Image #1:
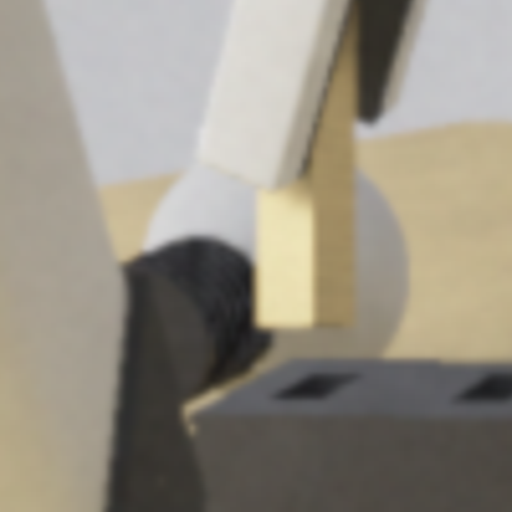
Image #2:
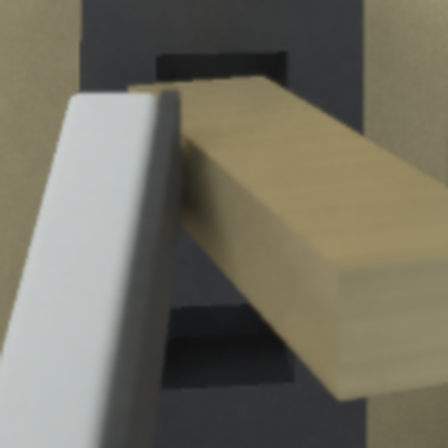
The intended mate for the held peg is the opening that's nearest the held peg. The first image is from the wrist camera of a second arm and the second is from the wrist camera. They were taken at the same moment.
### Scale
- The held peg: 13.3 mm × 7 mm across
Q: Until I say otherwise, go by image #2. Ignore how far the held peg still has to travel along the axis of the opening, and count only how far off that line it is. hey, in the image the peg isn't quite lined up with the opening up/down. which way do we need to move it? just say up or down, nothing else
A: up

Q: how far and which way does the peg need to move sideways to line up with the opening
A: 3.0 mm right

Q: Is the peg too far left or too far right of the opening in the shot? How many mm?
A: Left, 3.0 mm

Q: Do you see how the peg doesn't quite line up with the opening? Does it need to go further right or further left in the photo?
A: It needs to go further right.

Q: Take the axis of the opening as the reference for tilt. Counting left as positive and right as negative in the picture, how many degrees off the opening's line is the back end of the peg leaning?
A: -13°
